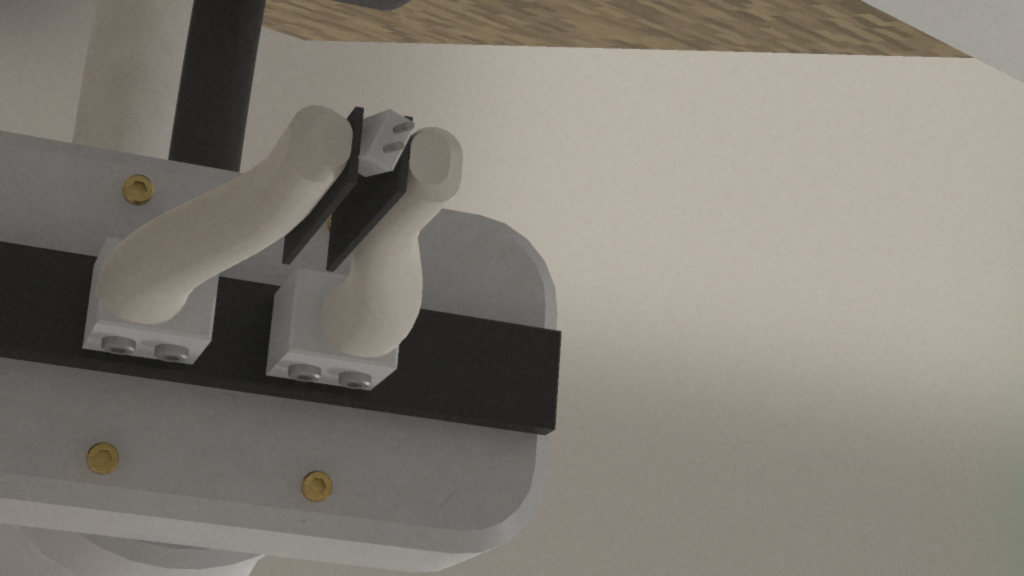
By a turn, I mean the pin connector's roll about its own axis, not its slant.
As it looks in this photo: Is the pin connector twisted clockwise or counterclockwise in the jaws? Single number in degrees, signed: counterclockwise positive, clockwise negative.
-18.4

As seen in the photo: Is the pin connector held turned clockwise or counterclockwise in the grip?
clockwise
